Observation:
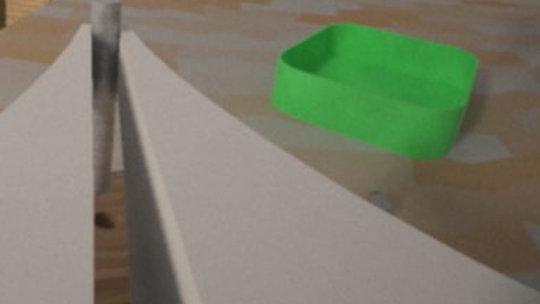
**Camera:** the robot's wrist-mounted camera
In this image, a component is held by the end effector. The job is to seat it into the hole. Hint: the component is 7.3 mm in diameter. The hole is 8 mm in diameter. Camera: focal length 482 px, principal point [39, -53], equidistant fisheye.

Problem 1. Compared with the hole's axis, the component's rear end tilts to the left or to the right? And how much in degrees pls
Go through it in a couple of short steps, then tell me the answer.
Tip at [96, 192]
50 mm back along its center line: [105, 28]
If it were straight, that would be at [105, 28]
The difference has a component of 0.1 px to the left
At about 4.06 px/mm, that's 0.1 / 4.06 = 0.0 mm
Its rear end leans asin(0.0 / 50) = 0° that way
=> 0°

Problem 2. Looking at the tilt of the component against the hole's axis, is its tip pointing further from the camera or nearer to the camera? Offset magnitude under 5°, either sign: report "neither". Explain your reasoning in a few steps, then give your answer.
If it were straight, the component would be seen about 52° from end-on
It's seen about 53° from end-on
Its rear end leans 53 - 52 = 1° further from the camera, so its tip points nearer to the camera
=> neither

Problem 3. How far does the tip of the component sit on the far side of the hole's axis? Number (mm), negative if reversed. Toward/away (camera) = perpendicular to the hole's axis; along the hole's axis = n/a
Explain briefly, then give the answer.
Tip at [96, 192], hole at [106, 219]
Gap along the axis ≈ 6.5 mm
Pushed straight in, it lands at [95, 209]
Its miss has a component of 9.4 px further from the camera
Scale that way ≈ 2.15 px/mm
Offset = 9.4 / 2.15 = 4.4 mm
=> +4.4

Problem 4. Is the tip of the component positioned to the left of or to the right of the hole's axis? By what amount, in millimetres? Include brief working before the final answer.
Tip at [96, 192], hole at [106, 219]
Gap along the axis ≈ 6.5 mm
Pushed straight in, it lands at [95, 209]
Its miss has a component of 11.6 px to the left
Scale that way ≈ 3.49 px/mm
Offset = 11.6 / 3.49 = 3.3 mm
=> Left, 3.3 mm

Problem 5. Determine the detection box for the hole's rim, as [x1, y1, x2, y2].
[92, 210, 120, 228]

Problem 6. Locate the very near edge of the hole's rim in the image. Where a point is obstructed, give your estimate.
[105, 228]

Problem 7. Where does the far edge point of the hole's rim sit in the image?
[106, 210]

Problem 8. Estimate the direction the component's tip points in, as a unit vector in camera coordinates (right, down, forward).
[0.00, 0.99, 0.15]

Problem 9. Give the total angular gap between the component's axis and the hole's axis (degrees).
0°
